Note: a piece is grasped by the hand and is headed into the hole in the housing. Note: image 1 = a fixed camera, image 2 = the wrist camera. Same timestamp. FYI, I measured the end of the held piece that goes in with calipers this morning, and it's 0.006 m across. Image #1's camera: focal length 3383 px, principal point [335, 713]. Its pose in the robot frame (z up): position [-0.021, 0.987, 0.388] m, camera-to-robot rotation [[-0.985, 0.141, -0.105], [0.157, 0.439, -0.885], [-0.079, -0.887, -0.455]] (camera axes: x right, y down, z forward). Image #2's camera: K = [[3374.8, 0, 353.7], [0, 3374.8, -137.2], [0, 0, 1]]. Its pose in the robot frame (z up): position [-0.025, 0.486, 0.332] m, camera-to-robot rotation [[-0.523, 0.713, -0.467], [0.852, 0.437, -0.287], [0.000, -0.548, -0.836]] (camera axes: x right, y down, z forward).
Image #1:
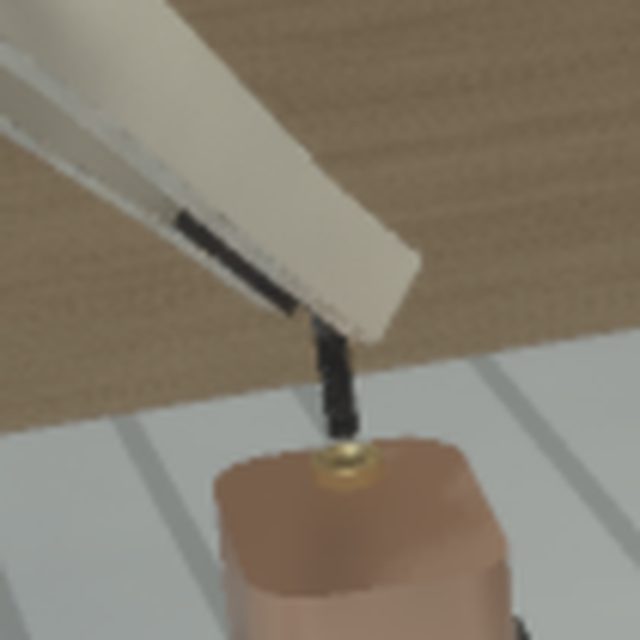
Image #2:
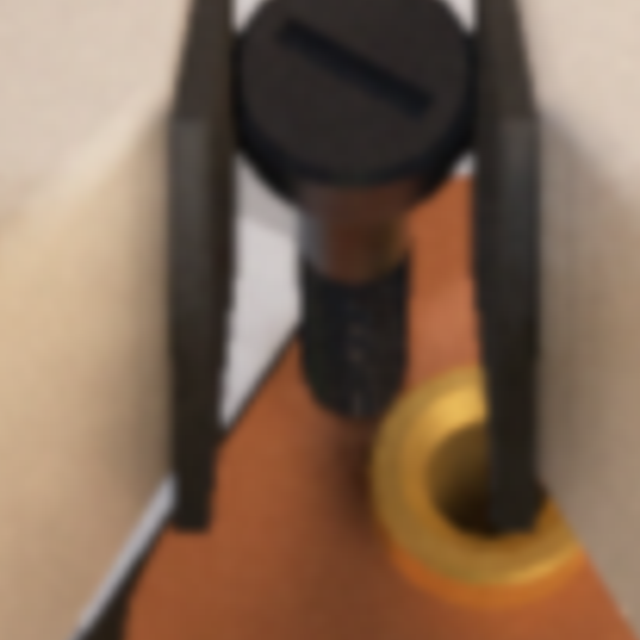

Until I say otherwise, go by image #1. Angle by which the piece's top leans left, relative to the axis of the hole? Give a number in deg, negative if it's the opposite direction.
+3
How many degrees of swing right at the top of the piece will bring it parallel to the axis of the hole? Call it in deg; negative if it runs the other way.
+3
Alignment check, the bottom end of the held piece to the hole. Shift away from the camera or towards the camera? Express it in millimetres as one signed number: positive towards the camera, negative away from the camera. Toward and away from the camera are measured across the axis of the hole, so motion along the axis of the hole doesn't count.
+9.2
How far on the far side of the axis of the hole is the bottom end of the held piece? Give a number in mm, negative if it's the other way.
+9.2
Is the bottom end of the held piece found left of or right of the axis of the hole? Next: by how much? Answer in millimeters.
0.2 mm left
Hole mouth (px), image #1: [347, 455]
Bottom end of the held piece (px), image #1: [344, 433]
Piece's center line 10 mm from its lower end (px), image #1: [336, 380]
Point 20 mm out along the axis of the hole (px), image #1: [338, 346]
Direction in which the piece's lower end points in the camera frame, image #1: [0.13, 0.86, 0.49]
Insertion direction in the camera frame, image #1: [0.08, 0.89, 0.45]
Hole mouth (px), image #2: [490, 468]
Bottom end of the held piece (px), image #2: [354, 370]
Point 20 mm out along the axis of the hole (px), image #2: [503, 305]
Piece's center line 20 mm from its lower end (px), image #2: [354, 223]
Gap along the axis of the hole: 0.3 mm
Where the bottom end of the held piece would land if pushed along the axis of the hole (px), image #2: [354, 373]
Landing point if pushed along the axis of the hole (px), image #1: [344, 435]
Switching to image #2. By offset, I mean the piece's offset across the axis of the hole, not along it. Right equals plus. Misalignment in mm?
-7.6 mm
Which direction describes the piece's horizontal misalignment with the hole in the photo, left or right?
Left
